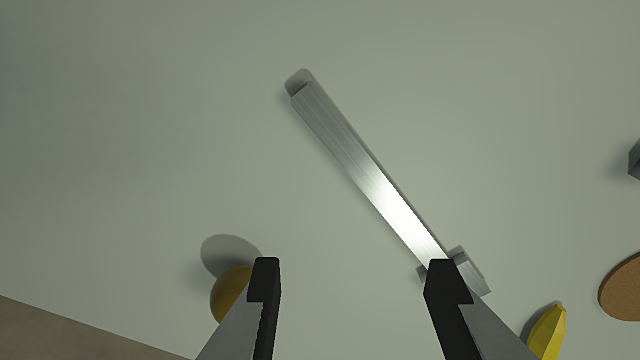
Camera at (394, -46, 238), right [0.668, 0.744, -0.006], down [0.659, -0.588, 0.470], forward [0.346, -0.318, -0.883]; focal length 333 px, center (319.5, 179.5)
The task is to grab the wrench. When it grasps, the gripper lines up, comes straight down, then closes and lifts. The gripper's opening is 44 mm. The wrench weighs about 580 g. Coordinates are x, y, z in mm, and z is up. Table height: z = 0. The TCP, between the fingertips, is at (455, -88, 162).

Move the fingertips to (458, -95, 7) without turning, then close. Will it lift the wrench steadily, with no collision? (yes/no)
no

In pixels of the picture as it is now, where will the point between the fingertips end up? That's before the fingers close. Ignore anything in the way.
(330, 128)
